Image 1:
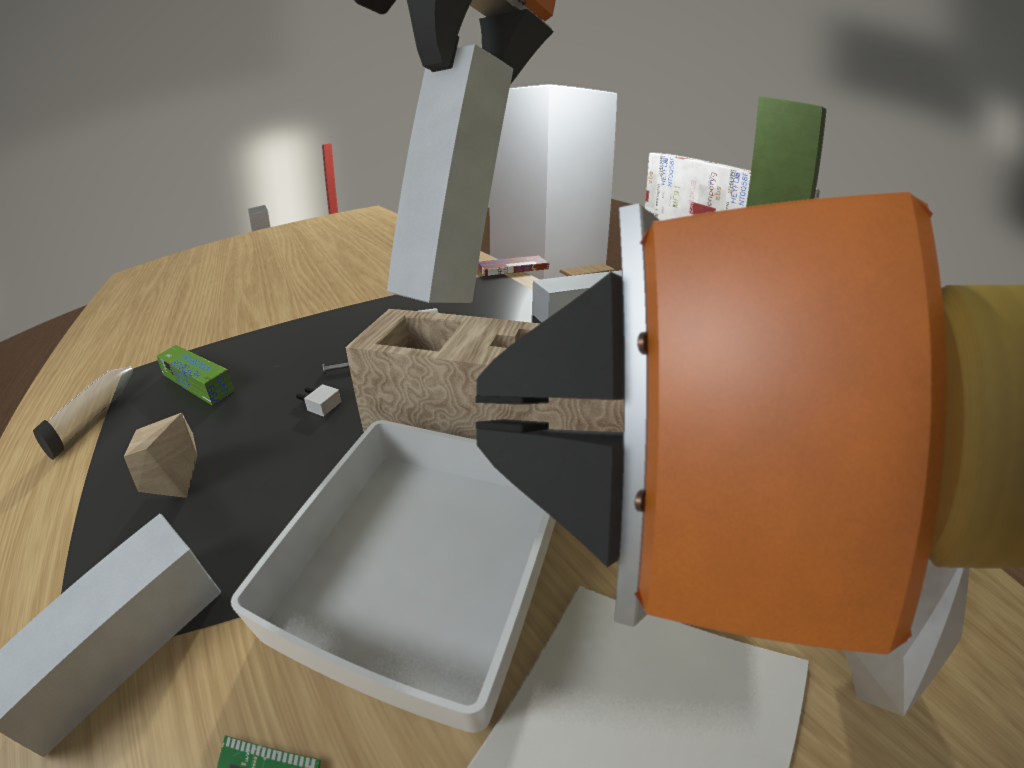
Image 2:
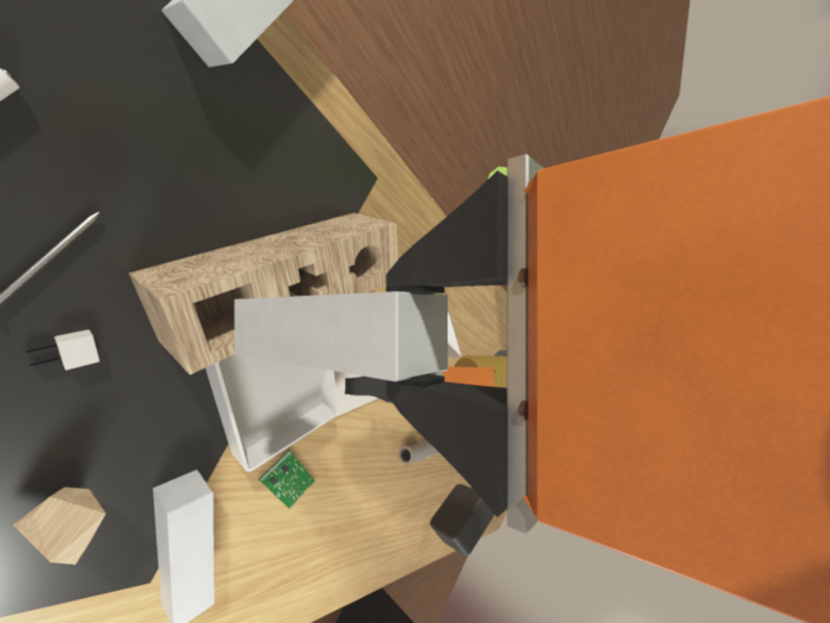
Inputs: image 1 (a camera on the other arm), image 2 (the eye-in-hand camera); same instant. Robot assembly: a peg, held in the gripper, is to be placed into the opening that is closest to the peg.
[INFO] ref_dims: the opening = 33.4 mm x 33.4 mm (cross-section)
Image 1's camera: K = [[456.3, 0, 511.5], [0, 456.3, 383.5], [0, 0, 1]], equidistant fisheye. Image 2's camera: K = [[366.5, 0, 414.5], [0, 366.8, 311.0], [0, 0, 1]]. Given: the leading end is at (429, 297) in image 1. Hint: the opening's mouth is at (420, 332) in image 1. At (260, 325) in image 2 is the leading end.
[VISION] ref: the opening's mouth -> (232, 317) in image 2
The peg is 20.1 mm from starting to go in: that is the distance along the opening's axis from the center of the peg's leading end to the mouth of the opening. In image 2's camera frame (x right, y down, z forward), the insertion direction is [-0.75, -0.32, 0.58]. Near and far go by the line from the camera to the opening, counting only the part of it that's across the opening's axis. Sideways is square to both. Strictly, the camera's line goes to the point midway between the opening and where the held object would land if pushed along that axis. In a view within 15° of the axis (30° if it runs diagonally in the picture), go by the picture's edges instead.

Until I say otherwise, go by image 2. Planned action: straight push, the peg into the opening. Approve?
Not yet. Swing the peg's tail end 14° toward the bottom of the picture and 13° away from the viewer, pivoting on its leading end. Turn it 23° anticlockwise, as seen from its tail end. Move the peg 5.5 mm toward the bottom of the picture and 4.7 mm toward the viewer. Then slide it straight in.
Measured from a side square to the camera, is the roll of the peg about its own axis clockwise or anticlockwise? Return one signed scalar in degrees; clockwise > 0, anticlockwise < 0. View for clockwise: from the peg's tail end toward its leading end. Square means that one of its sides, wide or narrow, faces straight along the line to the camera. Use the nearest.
-5
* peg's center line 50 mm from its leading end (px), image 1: (445, 195)
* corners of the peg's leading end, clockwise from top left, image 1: (388, 292), (430, 292), (470, 302), (428, 302)
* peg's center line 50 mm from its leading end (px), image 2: (310, 328)
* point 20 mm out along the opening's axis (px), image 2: (248, 329)
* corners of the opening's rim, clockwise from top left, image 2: (193, 303), (252, 283), (264, 329), (211, 353)
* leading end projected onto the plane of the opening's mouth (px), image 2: (244, 314)
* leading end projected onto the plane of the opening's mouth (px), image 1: (432, 334)
